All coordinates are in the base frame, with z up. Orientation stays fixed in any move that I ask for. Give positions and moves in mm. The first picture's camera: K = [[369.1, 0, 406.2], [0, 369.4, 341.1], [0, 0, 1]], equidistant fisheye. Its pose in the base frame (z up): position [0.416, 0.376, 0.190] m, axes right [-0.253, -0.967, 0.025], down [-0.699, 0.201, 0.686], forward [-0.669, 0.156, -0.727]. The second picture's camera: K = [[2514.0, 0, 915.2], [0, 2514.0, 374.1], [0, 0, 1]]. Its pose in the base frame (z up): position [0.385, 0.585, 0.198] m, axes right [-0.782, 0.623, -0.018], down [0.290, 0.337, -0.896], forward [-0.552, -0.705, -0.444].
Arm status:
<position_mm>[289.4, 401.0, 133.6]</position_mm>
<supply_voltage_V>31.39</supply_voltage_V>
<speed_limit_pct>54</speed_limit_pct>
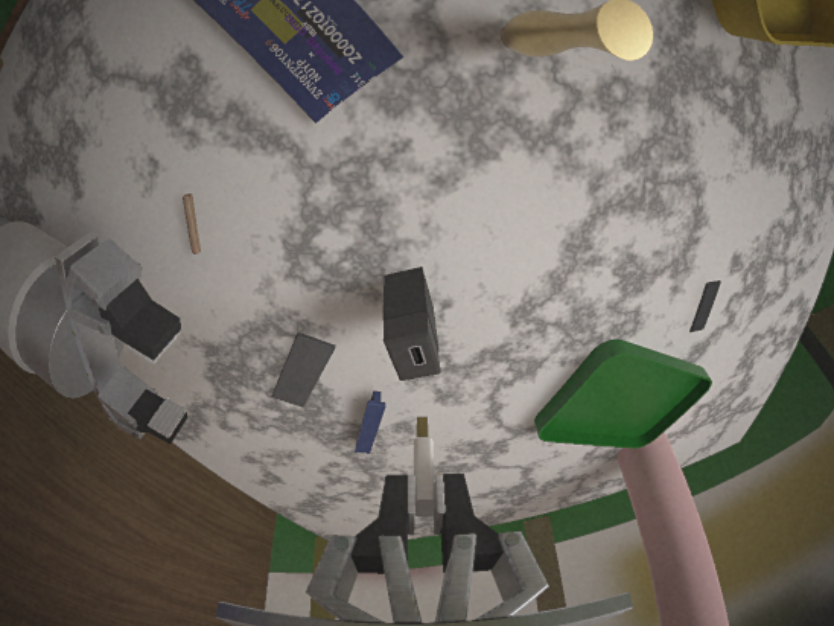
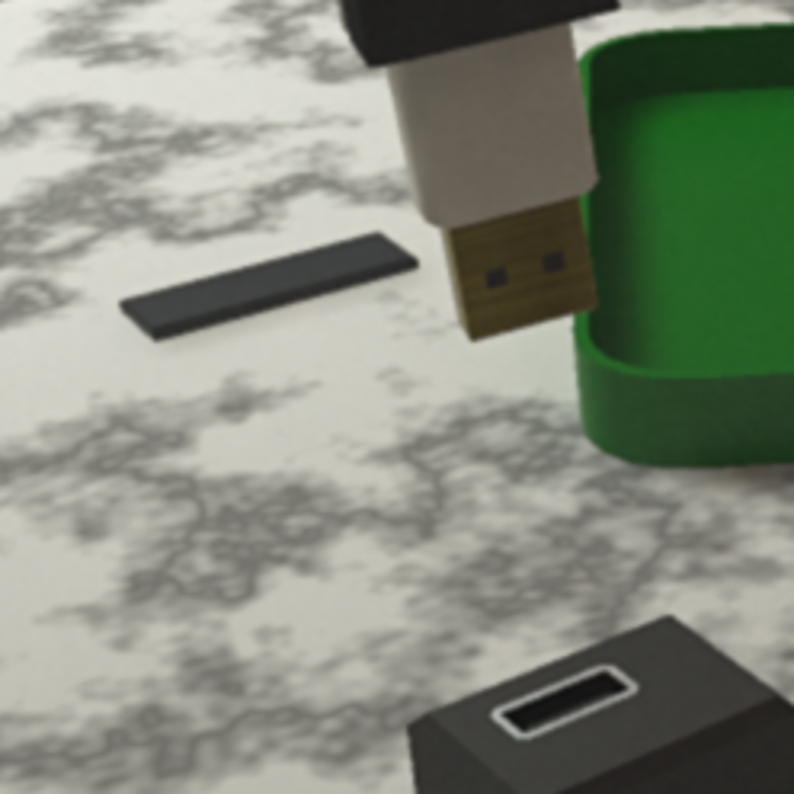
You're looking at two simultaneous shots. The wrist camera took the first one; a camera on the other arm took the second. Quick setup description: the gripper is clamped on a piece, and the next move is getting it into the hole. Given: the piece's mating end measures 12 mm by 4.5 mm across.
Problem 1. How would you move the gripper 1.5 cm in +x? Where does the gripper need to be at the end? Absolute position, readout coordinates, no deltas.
[304.4, 401.0, 133.6]

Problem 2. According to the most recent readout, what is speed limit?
54%
